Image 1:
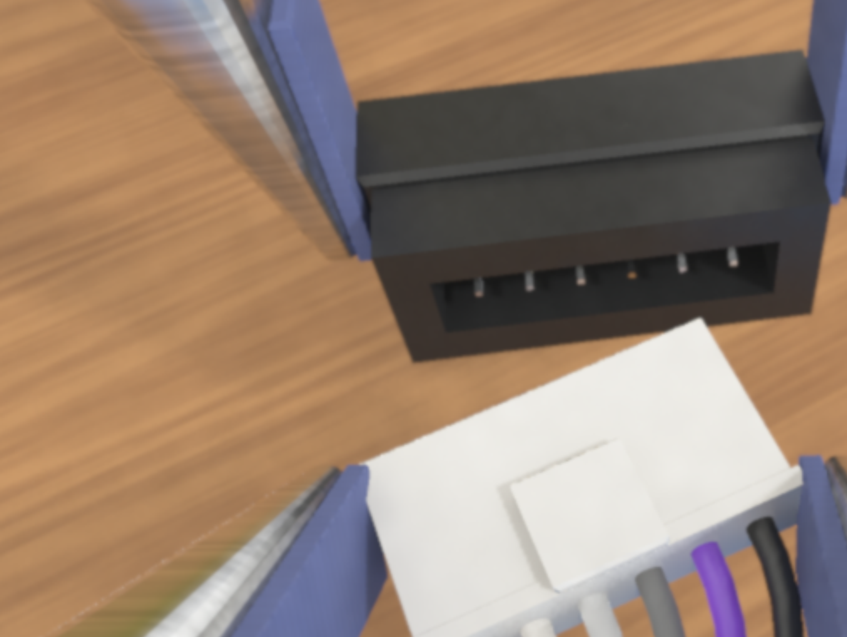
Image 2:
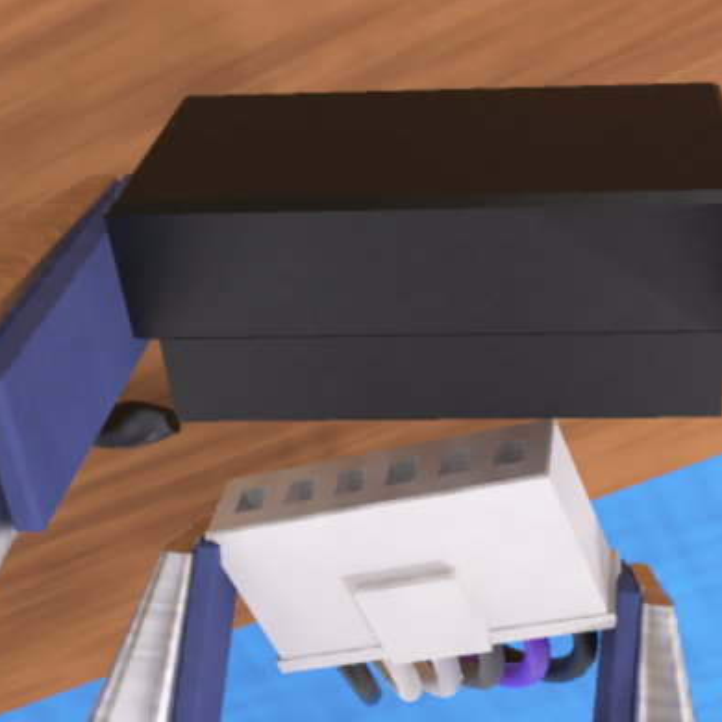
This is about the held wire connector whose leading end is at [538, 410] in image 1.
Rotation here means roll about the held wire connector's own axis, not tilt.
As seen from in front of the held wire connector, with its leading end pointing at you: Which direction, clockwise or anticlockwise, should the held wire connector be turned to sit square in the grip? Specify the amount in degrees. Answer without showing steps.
Anticlockwise, 3.1°
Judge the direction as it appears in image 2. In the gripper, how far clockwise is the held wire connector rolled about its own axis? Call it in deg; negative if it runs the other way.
3.1
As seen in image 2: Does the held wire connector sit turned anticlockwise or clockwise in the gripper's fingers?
Clockwise
